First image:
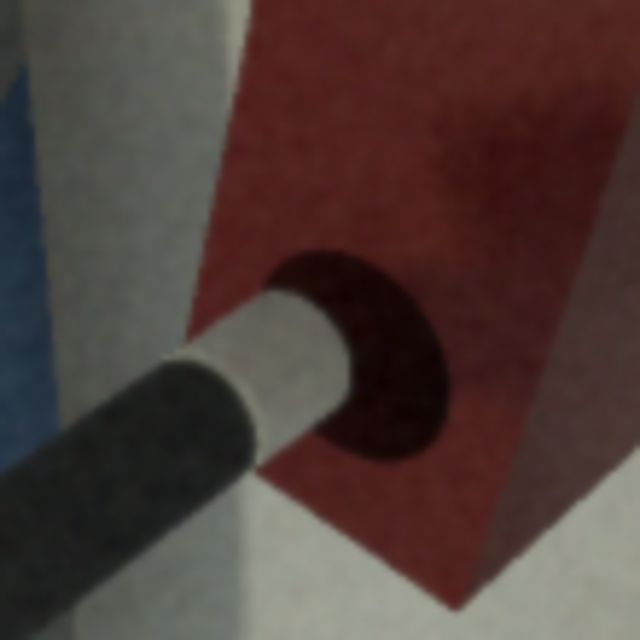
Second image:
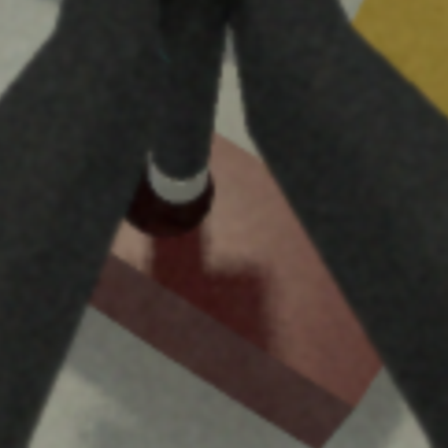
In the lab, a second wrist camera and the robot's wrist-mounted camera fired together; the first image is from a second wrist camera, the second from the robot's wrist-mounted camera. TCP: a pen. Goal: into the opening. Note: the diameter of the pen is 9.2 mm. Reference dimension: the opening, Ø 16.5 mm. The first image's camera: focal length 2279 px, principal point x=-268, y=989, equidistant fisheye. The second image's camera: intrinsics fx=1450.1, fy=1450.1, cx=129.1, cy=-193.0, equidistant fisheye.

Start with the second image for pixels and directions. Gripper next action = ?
It's lined up and straight, so slide it straight in.
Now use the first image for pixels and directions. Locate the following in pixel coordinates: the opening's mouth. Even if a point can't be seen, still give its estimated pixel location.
x=351, y=357
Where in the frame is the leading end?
x=303, y=346
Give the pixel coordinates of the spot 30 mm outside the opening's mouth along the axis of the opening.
x=76, y=561
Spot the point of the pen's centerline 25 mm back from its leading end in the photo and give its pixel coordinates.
x=70, y=515
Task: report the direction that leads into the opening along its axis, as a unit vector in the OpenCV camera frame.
[0.72, -0.58, 0.39]
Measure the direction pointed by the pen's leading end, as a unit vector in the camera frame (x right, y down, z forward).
[0.72, -0.58, 0.39]
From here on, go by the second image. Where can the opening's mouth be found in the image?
x=164, y=190
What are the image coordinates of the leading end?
x=178, y=177
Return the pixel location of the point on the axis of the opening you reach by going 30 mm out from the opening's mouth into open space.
x=168, y=124
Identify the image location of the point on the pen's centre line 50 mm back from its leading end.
x=189, y=51
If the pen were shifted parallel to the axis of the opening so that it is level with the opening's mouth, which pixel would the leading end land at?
x=177, y=183
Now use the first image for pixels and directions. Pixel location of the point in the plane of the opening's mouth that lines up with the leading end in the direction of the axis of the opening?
x=328, y=328
